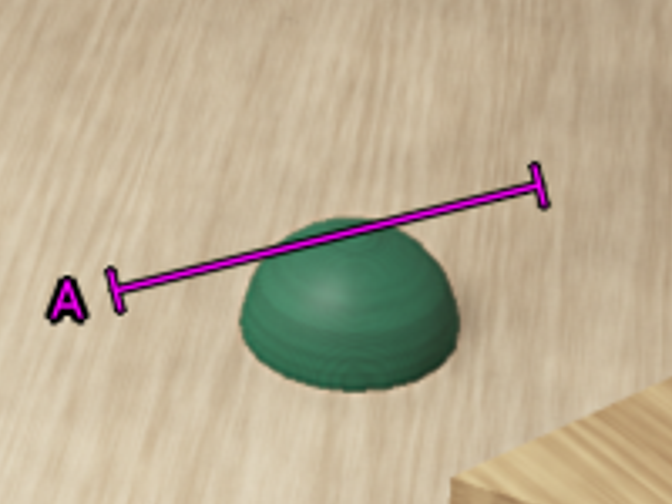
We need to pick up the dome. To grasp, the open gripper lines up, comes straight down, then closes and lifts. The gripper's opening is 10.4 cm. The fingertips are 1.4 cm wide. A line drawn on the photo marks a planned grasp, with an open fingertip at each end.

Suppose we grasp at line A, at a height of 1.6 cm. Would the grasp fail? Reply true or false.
true
